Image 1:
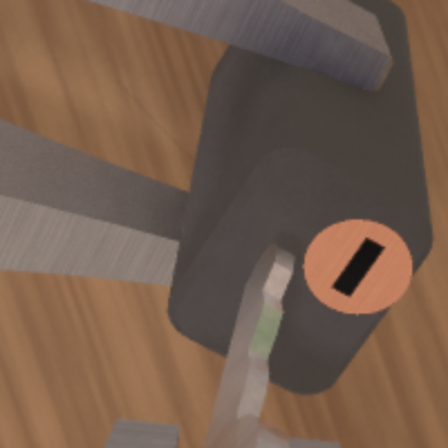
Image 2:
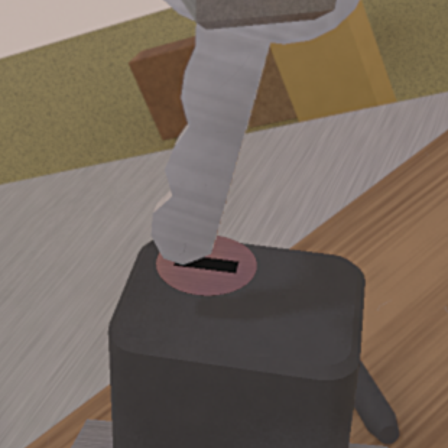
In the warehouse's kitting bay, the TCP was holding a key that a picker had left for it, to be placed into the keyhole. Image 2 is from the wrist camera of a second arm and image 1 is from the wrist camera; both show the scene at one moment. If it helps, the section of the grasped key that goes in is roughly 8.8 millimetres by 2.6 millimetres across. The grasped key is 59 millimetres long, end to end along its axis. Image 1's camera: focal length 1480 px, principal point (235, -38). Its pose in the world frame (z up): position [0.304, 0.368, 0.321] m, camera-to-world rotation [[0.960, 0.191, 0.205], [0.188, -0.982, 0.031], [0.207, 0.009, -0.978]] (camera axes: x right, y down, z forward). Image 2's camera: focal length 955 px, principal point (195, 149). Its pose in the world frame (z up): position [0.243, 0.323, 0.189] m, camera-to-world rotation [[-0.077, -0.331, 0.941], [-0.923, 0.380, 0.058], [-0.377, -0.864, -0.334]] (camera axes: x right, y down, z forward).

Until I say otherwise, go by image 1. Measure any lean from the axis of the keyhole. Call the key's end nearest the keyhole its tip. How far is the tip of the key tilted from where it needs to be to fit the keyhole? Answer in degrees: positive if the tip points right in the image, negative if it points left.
+6.8°

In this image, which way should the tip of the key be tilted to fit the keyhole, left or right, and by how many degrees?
Left, 6.8 degrees

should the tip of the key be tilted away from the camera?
yes

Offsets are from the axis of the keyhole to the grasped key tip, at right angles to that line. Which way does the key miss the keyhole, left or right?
left

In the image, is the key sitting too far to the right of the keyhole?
No

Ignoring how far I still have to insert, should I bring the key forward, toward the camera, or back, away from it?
I should bring it back.

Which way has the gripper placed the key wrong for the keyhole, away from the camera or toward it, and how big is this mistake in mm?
Toward the camera, 8 mm.

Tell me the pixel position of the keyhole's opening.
(358, 267)

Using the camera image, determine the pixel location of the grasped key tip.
(275, 253)

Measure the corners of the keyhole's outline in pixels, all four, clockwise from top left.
(366, 236), (385, 247), (349, 297), (330, 287)

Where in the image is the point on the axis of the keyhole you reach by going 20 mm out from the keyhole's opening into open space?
(360, 352)

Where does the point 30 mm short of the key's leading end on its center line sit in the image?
(233, 428)

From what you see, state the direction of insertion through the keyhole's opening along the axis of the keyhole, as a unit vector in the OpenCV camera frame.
[0.06, -0.34, 0.94]

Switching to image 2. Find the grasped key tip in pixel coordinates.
(175, 255)

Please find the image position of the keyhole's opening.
(206, 263)

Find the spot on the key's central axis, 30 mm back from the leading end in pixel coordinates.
(226, 54)

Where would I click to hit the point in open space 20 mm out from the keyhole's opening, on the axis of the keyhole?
(209, 146)

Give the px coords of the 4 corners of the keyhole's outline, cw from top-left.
(177, 253), (239, 261), (236, 274), (173, 266)

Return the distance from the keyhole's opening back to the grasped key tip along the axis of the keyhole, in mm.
11 mm

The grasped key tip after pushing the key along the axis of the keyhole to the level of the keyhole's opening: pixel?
(175, 321)

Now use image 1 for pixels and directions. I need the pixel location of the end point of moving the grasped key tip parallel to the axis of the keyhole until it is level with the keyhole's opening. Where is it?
(278, 210)

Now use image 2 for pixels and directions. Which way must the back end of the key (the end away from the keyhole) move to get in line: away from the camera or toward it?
Away from the camera

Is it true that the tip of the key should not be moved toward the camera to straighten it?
No
